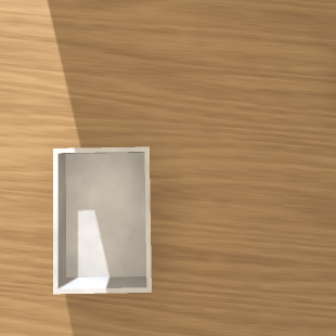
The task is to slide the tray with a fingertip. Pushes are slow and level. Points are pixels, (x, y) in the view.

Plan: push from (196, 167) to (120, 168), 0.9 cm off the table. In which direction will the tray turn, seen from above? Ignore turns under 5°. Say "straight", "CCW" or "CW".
CCW
